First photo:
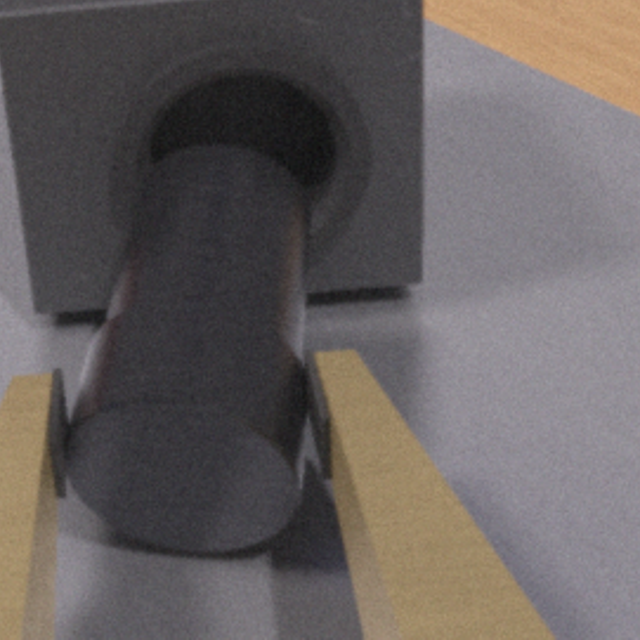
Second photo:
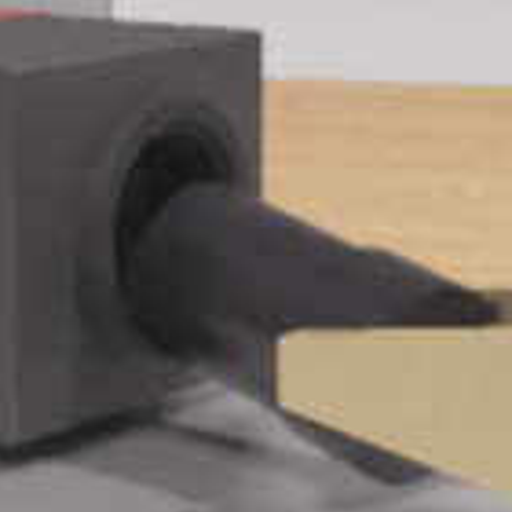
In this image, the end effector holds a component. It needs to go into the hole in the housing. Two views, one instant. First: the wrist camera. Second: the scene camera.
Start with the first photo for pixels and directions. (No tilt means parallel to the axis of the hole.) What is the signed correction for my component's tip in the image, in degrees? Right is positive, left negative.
-13°
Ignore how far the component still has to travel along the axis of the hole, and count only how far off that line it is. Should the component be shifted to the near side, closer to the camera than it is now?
Yes
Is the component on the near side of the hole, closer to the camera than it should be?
No
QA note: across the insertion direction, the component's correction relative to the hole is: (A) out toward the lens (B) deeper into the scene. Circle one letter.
A
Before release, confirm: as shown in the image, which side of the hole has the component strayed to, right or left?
Left
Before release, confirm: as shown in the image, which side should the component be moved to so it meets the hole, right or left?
Right
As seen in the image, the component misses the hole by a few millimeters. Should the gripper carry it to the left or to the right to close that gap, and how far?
To the right, 4.6 mm
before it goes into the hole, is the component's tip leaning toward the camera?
yes
